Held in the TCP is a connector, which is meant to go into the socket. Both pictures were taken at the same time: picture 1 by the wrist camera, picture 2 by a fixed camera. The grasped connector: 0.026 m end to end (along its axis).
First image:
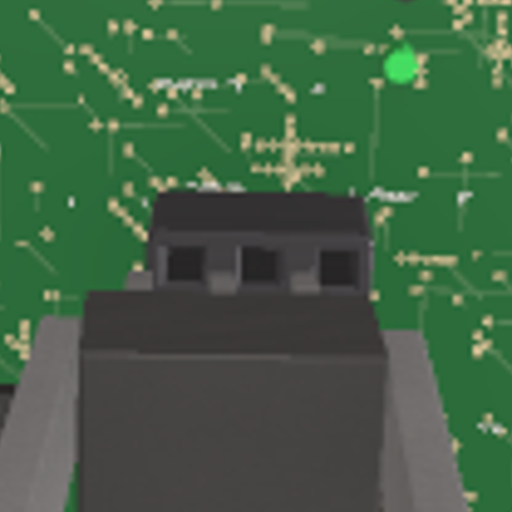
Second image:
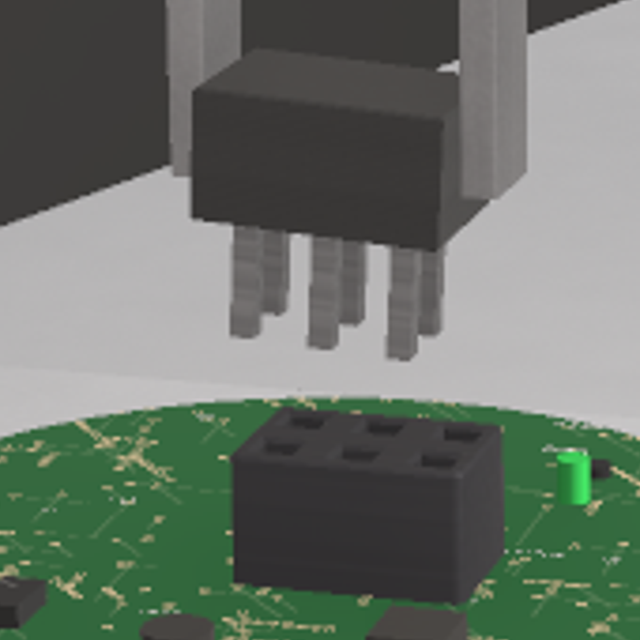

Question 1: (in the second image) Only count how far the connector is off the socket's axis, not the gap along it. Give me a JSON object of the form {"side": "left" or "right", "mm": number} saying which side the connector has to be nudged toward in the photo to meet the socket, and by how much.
{"side": "right", "mm": 3}
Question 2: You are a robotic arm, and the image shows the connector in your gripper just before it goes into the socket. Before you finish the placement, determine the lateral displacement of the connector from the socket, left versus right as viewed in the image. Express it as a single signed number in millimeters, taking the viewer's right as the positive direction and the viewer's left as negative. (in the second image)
-3 mm
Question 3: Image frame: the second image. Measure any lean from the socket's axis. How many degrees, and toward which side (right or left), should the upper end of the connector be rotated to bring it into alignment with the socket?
3° to the left
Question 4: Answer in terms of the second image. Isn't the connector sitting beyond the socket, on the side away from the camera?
Yes
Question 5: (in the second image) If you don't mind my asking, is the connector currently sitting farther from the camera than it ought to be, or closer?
farther
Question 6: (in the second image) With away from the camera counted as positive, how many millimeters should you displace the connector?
-3 mm
